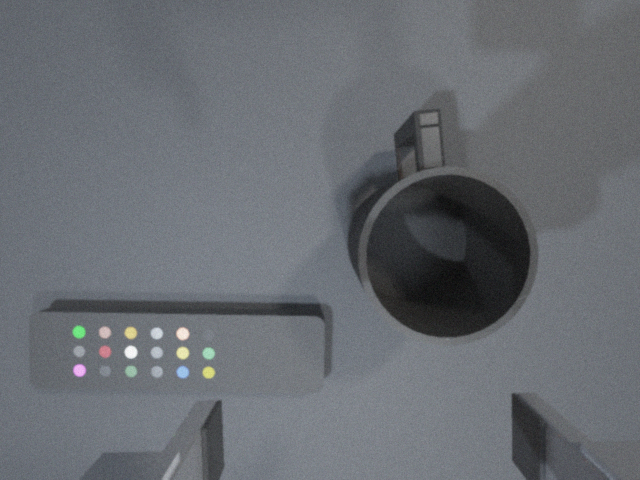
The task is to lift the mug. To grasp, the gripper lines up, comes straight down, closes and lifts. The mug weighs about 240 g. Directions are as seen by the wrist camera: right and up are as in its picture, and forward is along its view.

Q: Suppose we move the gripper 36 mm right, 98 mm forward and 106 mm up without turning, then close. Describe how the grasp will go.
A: It's held firmly, and lifts cleanly.

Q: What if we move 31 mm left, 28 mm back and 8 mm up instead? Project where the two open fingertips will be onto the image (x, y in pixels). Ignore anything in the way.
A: (56, 447) and (418, 439)

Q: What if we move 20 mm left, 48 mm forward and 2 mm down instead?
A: (195, 388) and (407, 383)

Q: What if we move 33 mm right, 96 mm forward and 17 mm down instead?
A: (333, 389) and (500, 385)
